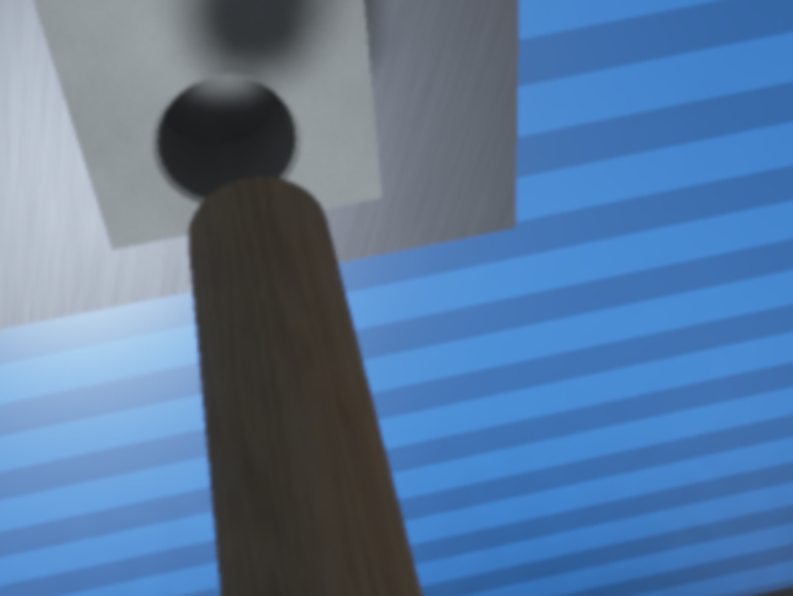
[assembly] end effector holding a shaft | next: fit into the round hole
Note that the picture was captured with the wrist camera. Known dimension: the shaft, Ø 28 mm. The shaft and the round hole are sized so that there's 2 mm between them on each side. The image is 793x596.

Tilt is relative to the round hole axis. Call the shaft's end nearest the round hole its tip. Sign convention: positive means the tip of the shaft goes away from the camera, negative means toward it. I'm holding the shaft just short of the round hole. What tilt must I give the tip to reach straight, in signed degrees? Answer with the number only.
2
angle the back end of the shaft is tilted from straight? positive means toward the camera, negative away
-2°
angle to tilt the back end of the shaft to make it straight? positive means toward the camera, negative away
+2°
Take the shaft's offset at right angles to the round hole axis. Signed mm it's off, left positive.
-2.3 mm
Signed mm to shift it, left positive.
2.3 mm
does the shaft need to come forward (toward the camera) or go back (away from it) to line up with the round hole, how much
back, 3.3 mm
